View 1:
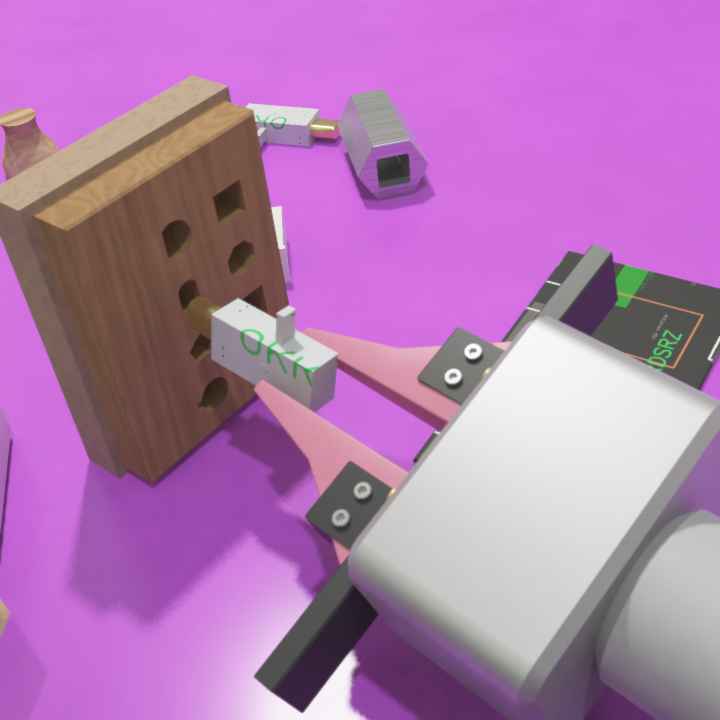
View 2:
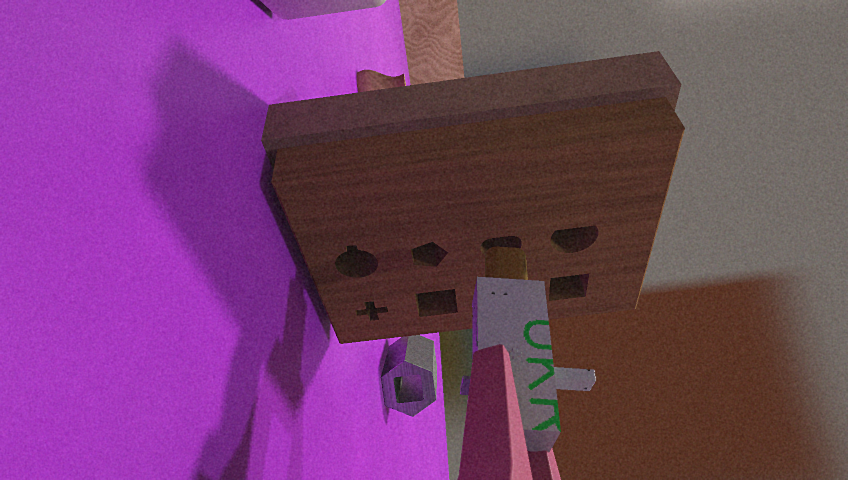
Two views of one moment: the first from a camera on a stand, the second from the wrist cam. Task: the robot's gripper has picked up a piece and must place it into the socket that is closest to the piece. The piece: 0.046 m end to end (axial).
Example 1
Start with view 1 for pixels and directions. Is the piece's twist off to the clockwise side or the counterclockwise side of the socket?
clockwise
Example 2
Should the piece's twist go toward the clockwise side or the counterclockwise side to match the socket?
counterclockwise
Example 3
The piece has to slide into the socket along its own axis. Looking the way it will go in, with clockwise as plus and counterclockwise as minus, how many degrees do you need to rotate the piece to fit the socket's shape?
-9°
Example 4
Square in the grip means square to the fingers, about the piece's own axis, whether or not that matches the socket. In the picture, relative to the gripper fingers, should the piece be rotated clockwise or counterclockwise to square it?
It should be rotated counterclockwise.
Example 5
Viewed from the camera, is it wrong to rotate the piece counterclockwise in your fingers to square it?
No
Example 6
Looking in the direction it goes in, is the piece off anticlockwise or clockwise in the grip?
clockwise
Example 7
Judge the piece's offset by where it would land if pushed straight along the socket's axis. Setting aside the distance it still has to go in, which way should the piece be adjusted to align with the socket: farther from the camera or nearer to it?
Farther
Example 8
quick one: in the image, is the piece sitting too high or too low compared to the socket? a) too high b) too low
b
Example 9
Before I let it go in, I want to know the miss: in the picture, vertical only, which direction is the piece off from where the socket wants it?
Down
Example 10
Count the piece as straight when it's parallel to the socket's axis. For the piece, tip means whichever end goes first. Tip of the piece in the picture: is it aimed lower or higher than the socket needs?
higher
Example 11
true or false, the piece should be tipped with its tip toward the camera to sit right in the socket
false
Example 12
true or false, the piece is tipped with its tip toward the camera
true
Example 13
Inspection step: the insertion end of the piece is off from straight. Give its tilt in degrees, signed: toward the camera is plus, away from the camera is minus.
6°
